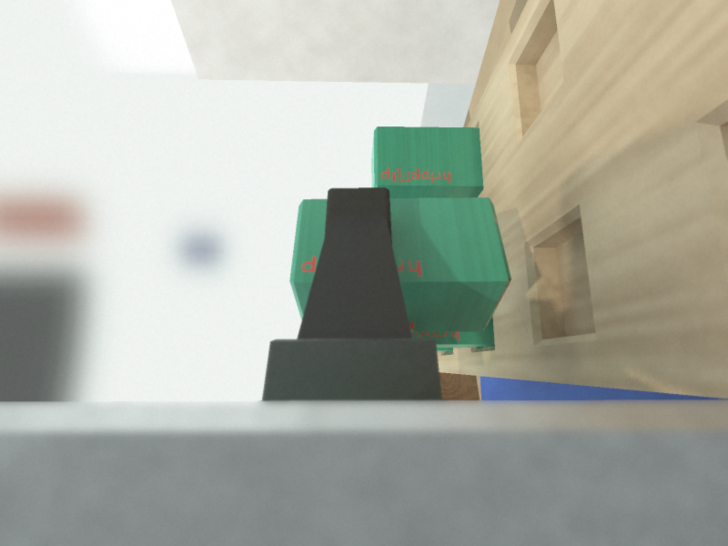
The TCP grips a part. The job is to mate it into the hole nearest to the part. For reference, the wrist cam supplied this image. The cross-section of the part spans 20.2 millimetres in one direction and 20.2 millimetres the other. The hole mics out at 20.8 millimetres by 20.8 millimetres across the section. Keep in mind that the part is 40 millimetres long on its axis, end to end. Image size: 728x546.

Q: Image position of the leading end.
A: (490, 266)
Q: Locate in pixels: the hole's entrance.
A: (554, 283)
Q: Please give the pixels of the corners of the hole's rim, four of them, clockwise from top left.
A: (527, 247), (576, 214), (590, 332), (535, 339)
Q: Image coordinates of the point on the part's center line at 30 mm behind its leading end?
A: (347, 267)
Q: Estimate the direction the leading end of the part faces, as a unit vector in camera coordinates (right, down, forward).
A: [1.00, -0.01, -0.01]
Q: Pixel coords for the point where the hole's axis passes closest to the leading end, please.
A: (499, 283)
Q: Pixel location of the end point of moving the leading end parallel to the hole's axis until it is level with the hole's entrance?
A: (541, 266)
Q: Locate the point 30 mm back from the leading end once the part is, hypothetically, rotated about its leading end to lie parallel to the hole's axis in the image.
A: (347, 266)
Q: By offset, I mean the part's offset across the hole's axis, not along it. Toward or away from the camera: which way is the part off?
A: Away from the camera
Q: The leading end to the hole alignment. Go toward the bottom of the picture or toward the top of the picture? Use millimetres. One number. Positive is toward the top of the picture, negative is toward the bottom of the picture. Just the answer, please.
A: -3
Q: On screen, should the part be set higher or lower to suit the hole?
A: lower
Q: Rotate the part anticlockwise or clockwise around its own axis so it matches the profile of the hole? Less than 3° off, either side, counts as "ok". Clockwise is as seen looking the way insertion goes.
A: Clockwise
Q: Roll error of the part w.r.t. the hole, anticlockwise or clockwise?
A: Anticlockwise
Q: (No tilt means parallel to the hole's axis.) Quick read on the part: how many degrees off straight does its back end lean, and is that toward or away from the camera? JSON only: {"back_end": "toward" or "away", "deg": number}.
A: {"back_end": "away", "deg": 2}
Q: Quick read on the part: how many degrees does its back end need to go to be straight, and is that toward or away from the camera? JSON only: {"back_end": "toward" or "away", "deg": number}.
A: {"back_end": "toward", "deg": 2}
